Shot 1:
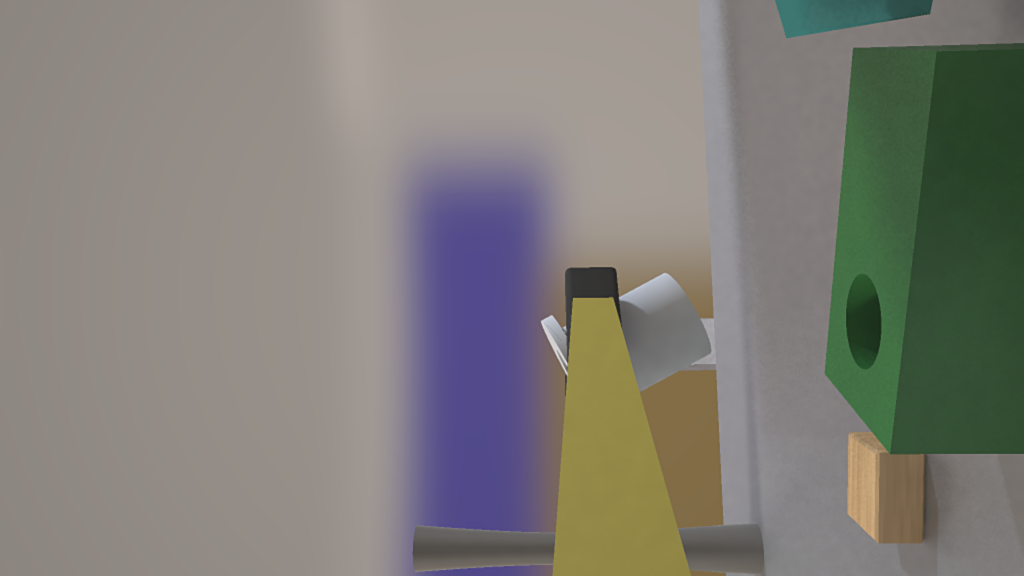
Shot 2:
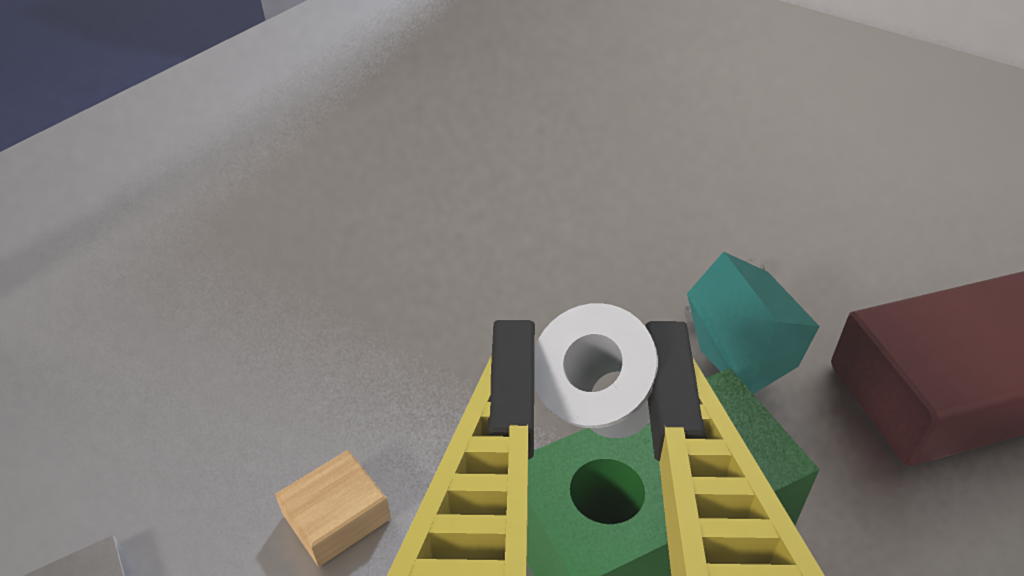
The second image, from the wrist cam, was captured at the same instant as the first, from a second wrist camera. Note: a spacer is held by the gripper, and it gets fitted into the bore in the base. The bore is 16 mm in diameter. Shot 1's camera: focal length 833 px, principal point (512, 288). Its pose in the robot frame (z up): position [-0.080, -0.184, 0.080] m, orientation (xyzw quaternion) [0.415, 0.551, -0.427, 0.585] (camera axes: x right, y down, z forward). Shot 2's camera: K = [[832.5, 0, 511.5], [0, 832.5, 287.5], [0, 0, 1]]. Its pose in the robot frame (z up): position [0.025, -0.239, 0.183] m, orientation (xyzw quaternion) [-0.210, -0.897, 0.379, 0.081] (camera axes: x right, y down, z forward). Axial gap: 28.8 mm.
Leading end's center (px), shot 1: (686, 313)
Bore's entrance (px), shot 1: (862, 321)
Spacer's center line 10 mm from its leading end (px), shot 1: (634, 341)
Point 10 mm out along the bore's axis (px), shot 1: (801, 322)
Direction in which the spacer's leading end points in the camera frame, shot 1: [0.88, -0.47, 0.04]
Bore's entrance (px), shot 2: (607, 490)
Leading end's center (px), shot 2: (617, 397)
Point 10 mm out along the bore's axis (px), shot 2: (610, 463)
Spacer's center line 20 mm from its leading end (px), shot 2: (595, 366)
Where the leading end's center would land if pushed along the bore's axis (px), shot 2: (606, 481)
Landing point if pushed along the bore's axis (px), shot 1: (859, 311)
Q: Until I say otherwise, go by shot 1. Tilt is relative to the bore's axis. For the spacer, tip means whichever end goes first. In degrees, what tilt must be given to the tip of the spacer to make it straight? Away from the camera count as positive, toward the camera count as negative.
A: -4°
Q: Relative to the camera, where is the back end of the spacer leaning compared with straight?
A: Toward the camera
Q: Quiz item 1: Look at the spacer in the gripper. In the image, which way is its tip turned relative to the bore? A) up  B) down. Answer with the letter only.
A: A
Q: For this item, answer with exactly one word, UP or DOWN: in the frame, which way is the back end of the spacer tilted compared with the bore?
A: DOWN
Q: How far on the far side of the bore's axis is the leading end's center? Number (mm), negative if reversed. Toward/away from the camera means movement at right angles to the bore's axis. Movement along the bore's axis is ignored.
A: 1.5
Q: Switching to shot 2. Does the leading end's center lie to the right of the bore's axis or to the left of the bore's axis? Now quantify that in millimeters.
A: Left, 0.3 mm
